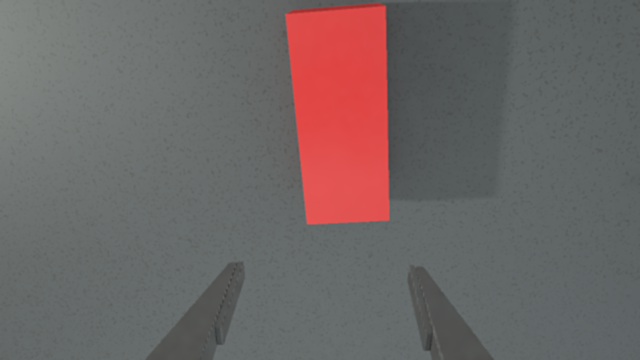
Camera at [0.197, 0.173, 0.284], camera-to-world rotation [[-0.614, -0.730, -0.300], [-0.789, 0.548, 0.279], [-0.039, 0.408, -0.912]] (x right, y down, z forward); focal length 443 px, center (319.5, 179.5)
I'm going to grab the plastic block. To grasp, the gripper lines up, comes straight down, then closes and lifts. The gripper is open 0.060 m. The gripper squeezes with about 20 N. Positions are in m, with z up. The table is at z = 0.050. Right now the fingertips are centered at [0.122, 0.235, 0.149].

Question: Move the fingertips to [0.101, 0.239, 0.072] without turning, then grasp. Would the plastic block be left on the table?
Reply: Yes.
